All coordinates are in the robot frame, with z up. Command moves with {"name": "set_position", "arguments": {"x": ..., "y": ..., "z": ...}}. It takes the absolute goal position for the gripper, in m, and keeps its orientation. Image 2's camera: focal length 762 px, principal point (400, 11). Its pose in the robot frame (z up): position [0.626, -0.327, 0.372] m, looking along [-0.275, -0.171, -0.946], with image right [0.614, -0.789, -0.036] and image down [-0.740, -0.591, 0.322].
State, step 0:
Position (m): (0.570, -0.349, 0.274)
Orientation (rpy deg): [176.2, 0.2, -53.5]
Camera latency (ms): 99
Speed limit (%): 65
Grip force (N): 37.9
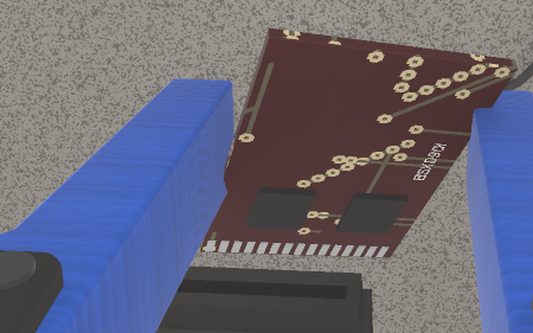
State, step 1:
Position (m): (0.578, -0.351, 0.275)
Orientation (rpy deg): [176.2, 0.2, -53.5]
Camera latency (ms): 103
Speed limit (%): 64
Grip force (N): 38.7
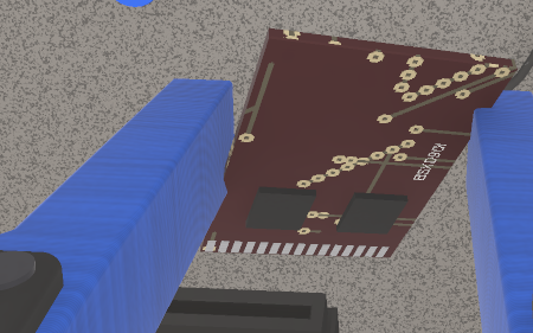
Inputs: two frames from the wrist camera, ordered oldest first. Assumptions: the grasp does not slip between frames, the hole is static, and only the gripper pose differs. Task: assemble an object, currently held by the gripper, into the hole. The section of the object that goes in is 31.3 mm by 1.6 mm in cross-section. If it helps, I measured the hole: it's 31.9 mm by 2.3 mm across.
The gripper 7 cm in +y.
{"name": "set_position", "arguments": {"x": 0.578, "y": -0.281, "z": 0.275}}
